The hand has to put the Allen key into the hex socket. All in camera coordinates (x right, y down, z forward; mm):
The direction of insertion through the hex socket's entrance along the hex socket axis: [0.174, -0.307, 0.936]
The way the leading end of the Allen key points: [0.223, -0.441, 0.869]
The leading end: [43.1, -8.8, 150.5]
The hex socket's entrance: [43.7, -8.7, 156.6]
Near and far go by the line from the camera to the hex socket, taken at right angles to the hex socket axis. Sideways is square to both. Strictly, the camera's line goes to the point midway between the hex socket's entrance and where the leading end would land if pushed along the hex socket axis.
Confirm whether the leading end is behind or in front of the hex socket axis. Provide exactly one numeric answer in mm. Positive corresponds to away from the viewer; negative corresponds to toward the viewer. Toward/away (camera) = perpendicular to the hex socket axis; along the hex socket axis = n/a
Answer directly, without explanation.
-1.7
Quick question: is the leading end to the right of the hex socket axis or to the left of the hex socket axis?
Right
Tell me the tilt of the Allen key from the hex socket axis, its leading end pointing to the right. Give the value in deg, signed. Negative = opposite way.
6
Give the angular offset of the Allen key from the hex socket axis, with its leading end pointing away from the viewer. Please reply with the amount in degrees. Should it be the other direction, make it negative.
-7
